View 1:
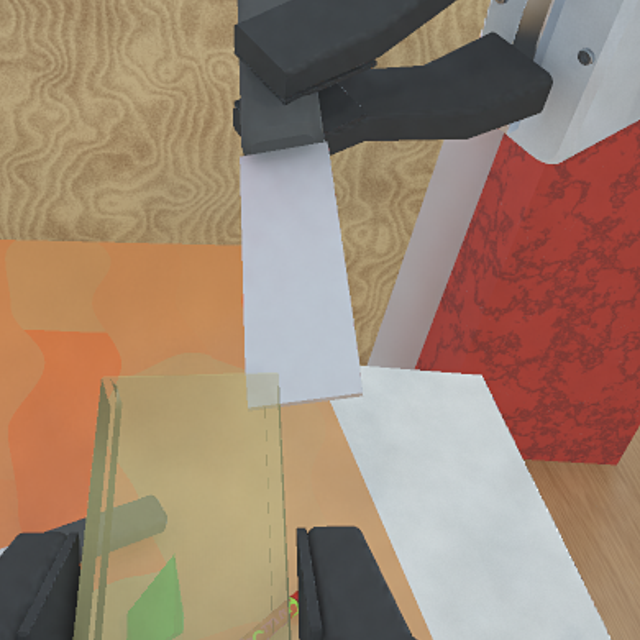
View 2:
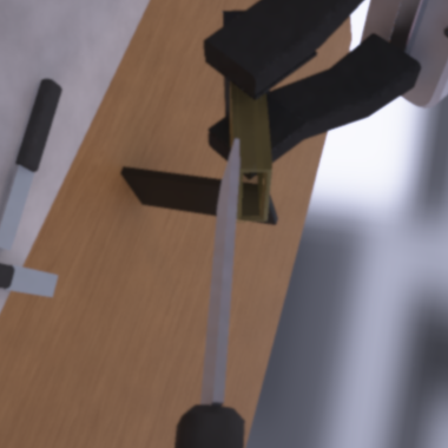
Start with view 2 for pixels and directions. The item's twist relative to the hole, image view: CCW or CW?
CW
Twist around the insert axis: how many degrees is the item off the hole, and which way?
10°, clockwise
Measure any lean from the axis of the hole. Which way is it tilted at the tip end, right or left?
right
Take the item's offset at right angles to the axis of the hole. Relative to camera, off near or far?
Near
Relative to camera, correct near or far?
Far
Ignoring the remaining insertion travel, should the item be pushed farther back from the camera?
Yes.
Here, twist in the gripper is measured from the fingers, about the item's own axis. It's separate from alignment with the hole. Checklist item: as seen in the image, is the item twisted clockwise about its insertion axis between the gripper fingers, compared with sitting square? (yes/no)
Yes
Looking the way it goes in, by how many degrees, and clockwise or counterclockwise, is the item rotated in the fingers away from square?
It's rotated 13° clockwise away from square.
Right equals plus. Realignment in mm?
5 mm
